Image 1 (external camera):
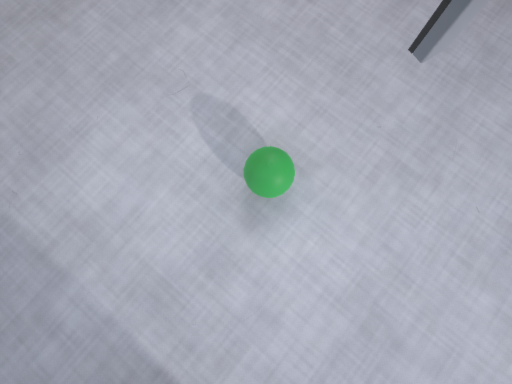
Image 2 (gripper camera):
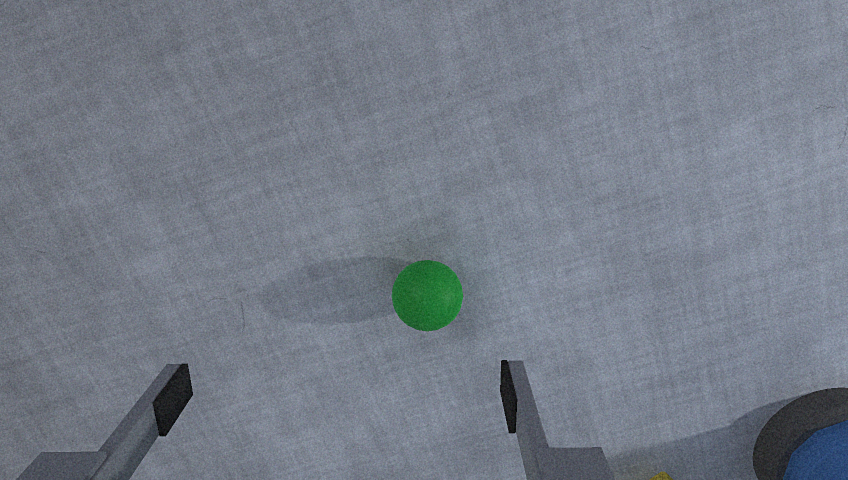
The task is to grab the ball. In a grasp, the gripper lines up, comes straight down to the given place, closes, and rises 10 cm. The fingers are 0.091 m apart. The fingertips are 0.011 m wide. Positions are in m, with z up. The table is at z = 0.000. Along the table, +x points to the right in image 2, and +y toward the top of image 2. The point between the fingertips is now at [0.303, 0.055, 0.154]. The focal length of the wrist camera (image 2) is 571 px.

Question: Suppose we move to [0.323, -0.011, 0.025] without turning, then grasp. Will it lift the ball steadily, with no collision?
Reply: No

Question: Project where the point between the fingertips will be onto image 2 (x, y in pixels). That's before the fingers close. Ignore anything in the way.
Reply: [419, 350]
